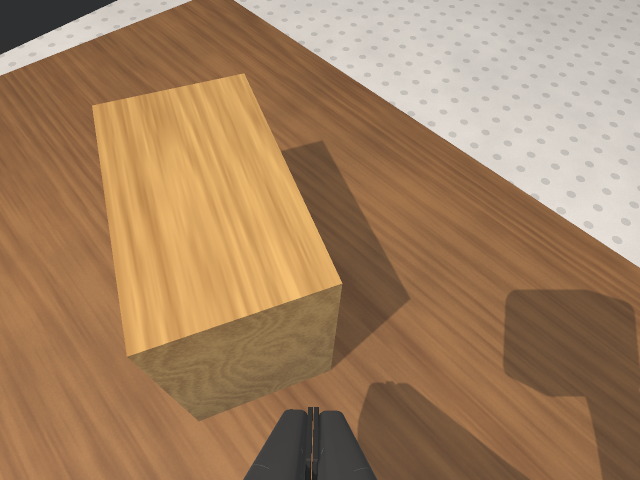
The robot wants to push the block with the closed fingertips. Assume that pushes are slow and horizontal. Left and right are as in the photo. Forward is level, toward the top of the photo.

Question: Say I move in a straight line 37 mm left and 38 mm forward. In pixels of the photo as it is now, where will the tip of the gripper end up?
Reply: [196, 301]

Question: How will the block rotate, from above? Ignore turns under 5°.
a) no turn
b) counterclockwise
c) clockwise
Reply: c

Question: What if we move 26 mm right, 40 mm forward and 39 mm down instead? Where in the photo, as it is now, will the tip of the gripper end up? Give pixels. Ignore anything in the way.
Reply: [378, 342]

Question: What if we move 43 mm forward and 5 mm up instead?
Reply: [313, 280]

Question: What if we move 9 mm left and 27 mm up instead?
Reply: [270, 411]

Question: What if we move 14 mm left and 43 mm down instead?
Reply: [271, 454]
